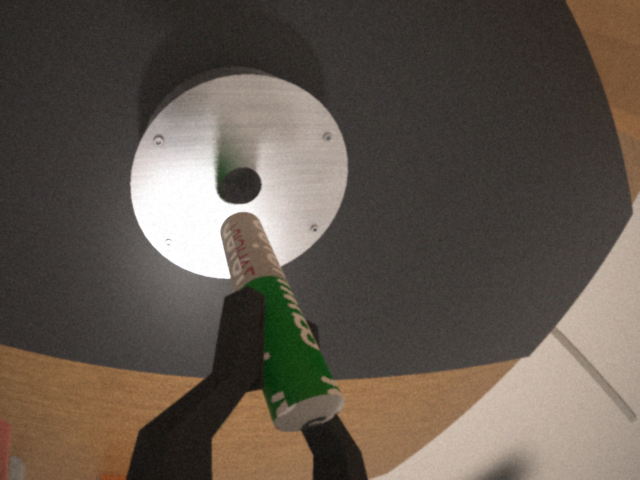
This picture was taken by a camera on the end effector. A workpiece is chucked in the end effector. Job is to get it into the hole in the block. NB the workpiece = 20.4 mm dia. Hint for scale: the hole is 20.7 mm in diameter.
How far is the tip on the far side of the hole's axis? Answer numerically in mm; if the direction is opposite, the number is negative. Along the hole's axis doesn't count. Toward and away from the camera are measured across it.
11.8
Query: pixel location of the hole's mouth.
[241, 186]
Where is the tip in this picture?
[241, 230]
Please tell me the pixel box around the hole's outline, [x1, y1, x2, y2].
[221, 167, 261, 204]
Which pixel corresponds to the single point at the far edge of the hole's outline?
[247, 203]
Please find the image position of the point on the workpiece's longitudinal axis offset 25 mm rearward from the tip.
[251, 262]
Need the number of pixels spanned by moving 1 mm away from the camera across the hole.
1.8
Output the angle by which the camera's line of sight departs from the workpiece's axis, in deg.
33
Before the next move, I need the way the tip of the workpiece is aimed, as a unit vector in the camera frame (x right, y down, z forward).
[-0.36, -0.54, 0.76]
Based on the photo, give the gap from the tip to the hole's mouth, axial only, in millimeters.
19.7
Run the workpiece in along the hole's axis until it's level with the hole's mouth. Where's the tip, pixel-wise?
[234, 210]
